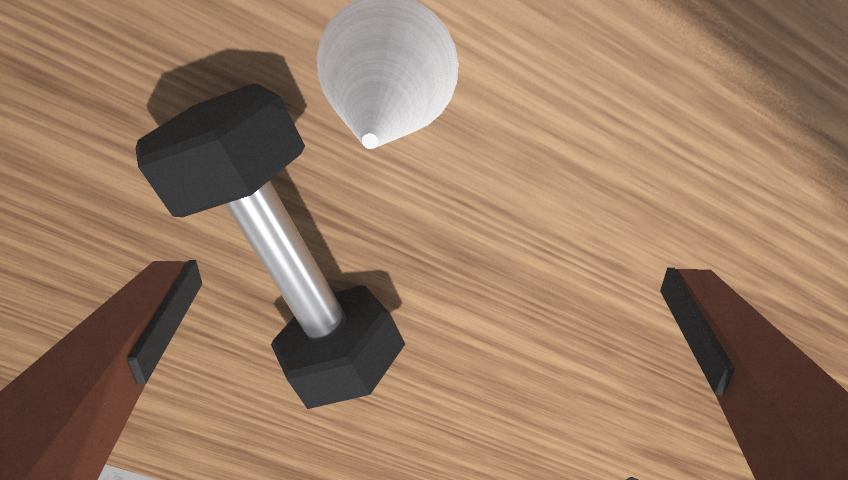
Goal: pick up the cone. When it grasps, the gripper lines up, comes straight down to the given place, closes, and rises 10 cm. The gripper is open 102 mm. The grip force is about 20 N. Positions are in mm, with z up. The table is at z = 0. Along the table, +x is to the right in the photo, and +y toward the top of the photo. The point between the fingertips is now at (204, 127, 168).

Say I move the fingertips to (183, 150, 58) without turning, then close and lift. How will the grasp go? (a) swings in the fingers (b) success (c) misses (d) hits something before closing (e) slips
c

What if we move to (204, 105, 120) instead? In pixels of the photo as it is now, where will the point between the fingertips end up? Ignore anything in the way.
(431, 238)

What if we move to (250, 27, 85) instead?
(532, 342)
